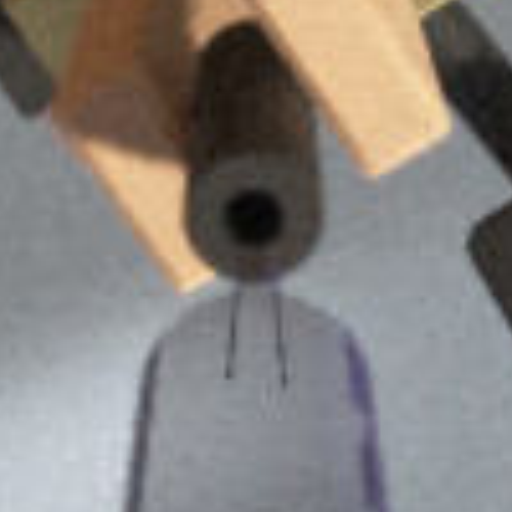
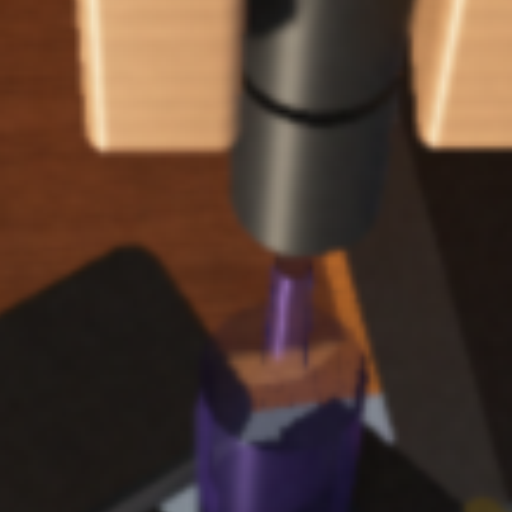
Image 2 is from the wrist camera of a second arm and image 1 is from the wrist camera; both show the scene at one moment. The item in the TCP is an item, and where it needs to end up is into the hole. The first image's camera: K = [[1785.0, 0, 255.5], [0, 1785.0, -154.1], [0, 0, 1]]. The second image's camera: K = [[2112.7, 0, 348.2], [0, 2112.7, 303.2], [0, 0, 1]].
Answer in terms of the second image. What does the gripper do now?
It's lined up and straight, so push it straight in.
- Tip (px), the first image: (256, 270)
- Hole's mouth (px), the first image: (253, 218)
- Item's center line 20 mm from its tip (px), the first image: (256, 404)
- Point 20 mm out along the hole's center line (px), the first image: (252, 332)
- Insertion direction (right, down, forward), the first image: [0.00, -0.19, 0.98]
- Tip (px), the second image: (293, 263)
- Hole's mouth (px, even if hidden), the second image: (305, 193)
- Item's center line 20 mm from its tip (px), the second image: (283, 377)
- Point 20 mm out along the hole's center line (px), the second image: (294, 320)
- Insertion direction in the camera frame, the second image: [0.07, -0.49, -0.87]
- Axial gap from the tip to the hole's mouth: 10.9 mm
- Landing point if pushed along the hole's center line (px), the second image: (300, 190)
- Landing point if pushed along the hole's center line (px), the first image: (256, 213)
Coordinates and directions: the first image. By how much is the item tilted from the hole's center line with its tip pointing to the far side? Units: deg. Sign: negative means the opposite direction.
0.0
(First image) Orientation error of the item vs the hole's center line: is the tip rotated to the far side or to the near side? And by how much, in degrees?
0.0 degrees
